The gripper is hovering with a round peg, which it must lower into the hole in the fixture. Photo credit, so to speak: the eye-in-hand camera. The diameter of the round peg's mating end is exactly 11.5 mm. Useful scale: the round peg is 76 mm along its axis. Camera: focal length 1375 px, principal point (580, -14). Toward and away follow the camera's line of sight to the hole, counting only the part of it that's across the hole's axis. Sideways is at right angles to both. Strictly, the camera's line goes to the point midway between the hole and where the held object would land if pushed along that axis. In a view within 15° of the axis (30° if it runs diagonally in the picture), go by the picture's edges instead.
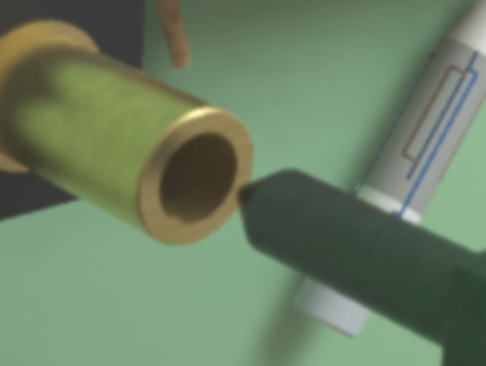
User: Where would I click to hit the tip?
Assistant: (244, 193)
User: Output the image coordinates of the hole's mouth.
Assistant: (199, 178)
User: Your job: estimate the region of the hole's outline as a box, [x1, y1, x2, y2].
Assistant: [158, 132, 237, 223]
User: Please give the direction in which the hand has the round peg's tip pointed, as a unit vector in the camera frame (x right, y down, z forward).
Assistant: [-0.79, -0.24, 0.56]
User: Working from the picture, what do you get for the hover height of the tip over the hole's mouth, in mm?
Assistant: 7.3 mm
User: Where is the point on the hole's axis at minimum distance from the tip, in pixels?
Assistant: (234, 195)
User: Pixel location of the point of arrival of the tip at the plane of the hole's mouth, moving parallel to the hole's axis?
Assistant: (209, 175)
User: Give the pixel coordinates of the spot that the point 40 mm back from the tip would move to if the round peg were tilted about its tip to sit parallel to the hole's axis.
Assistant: (471, 306)
